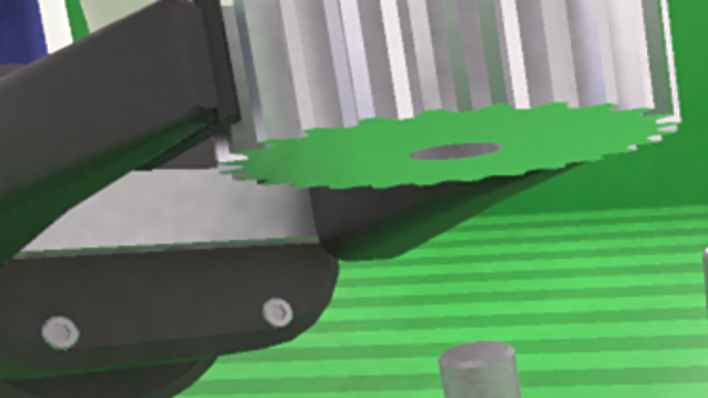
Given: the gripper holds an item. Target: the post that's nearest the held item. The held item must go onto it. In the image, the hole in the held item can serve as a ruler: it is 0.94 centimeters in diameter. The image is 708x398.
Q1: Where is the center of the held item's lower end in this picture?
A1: x=456, y=151
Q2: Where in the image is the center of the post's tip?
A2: x=475, y=350
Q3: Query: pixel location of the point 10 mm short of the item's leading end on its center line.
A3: x=440, y=46
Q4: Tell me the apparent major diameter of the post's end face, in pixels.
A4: 67 px
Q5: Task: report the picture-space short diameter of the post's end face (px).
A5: 19 px
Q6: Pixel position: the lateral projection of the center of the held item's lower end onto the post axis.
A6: x=440, y=149
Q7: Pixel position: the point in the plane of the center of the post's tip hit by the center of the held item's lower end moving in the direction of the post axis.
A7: x=490, y=356
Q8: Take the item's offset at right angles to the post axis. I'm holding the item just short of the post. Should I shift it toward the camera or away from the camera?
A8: I should shift it away from the camera.
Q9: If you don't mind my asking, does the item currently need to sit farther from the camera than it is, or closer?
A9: farther
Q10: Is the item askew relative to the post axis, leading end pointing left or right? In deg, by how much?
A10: left, 1 deg
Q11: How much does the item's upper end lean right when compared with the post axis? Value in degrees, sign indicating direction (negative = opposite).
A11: 1
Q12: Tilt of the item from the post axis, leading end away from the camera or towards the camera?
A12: towards
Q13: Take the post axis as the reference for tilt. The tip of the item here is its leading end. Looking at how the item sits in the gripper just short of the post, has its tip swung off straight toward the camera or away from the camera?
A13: Its tip has swung 16° toward the camera.
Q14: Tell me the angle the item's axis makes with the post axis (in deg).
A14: 16 deg
